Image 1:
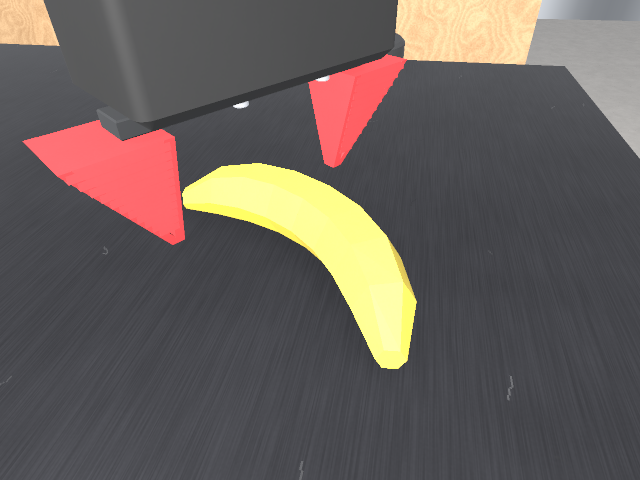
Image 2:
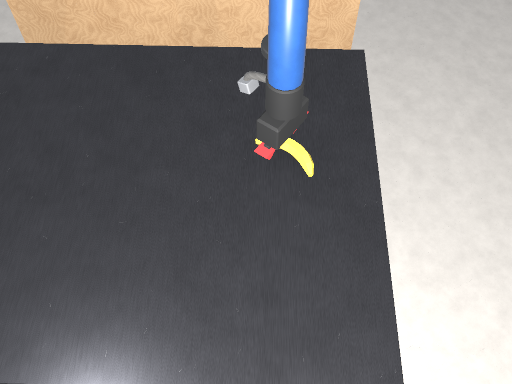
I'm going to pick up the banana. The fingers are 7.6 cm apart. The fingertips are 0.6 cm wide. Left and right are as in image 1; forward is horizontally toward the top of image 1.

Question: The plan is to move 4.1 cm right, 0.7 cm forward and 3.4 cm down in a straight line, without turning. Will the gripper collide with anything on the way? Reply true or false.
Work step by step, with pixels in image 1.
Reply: Path of the gripper's tip: (263, 196) to (359, 249)
Height above the table: 2.5 cm to -0.9 cm
After 4.1 cm, a finger hits the table at (395, 207).
Answer: true
